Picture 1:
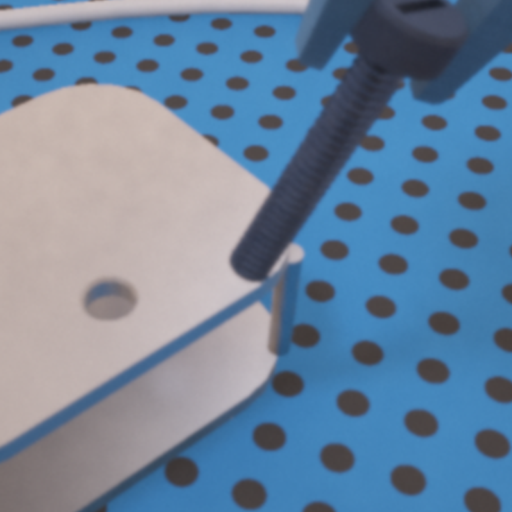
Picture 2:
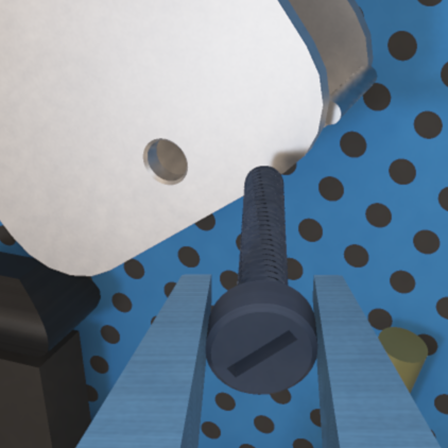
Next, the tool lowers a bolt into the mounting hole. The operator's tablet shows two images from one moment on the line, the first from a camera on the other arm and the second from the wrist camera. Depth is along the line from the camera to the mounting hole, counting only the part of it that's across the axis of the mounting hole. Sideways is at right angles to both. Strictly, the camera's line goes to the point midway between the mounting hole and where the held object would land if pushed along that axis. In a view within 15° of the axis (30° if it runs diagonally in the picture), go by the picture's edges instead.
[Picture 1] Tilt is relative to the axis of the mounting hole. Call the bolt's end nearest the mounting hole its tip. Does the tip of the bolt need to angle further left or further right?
Further right
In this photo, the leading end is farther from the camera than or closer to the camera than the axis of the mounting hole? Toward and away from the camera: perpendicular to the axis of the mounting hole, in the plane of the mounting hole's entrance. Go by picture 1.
Farther
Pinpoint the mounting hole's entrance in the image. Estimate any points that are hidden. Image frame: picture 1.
(108, 298)
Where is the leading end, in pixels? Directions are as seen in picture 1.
(248, 267)
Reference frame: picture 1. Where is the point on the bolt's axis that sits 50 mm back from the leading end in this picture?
(397, 40)
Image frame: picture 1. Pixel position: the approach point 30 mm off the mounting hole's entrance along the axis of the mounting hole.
(98, 174)
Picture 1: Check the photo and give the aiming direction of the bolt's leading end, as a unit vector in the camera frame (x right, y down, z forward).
[-0.32, 0.63, 0.71]
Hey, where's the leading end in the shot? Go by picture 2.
(264, 182)
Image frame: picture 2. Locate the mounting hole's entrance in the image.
(165, 162)
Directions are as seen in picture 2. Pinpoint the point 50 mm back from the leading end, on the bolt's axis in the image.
(262, 328)
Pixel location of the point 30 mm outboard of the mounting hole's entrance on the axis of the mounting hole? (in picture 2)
(84, 219)
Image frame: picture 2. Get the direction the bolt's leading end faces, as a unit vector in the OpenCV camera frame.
[-0.08, -0.44, 0.89]
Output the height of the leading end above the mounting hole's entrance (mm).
6 mm
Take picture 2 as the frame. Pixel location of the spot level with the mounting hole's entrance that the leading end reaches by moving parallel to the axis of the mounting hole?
(274, 172)
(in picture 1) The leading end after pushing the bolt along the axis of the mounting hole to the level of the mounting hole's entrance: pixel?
(246, 287)
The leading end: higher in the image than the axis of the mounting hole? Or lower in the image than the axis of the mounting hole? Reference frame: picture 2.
Lower
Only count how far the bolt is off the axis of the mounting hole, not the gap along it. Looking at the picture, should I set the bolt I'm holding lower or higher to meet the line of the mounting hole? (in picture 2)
higher
